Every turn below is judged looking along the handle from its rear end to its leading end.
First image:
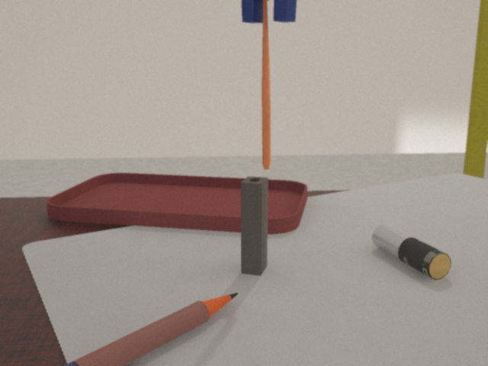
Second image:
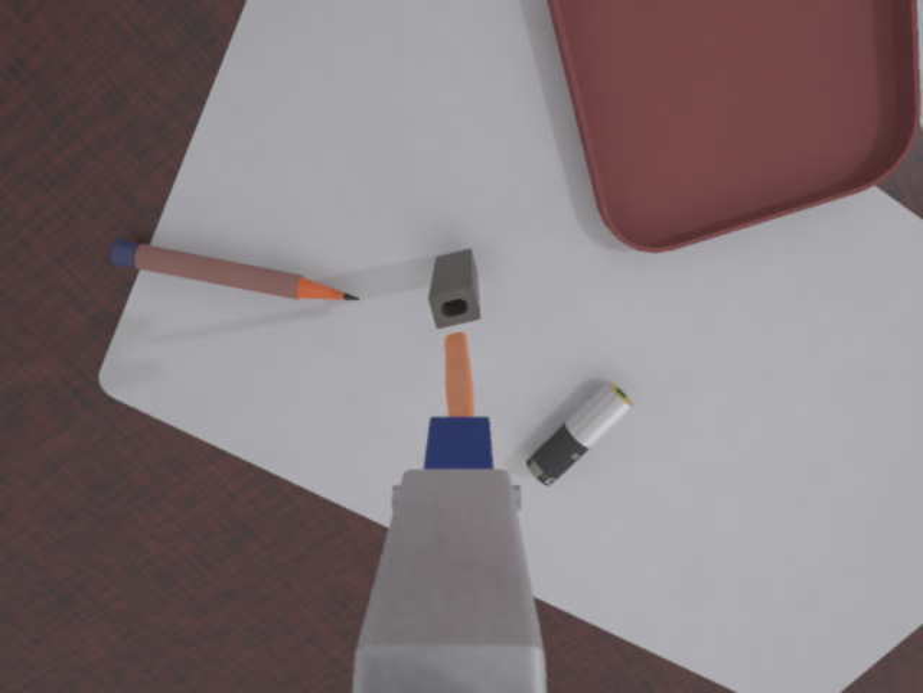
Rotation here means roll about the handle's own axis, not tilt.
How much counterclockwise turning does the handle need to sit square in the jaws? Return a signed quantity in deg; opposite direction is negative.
-14
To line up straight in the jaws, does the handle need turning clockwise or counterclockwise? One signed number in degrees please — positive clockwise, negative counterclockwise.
14
